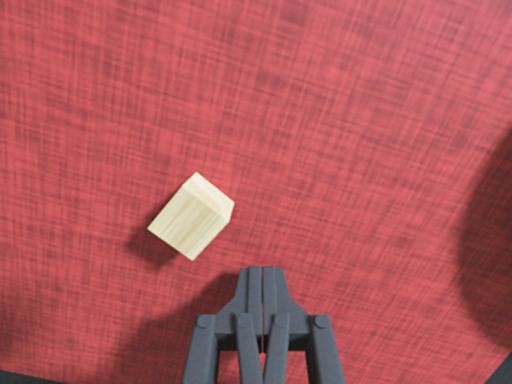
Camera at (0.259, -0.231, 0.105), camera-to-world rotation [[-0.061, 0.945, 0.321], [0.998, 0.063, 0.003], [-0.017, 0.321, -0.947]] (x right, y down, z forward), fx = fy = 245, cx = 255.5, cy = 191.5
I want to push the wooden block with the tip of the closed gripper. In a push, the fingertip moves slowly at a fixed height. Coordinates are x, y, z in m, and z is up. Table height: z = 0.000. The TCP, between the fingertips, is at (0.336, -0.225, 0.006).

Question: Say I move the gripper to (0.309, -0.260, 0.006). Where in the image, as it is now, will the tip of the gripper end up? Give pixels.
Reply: (189, 224)

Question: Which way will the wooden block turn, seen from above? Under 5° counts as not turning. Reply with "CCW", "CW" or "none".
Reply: CW
